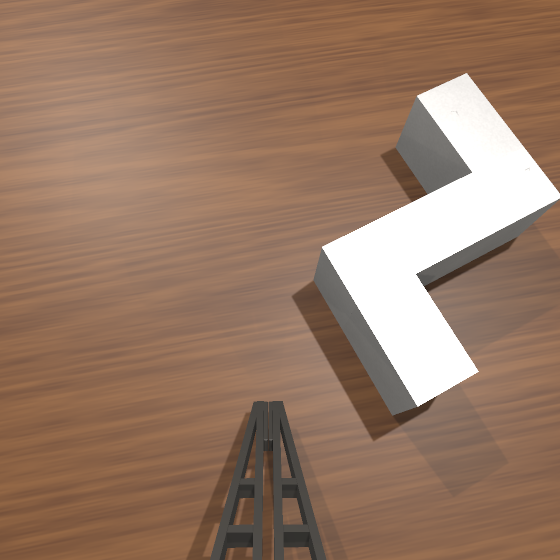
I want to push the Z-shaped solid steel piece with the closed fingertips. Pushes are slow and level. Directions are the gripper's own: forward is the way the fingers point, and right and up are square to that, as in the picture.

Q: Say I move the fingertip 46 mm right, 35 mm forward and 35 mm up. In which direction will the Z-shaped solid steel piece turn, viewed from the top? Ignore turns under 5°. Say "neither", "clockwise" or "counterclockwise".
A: neither

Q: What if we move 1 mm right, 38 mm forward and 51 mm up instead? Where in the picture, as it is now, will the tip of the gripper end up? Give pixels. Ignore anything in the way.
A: (272, 200)
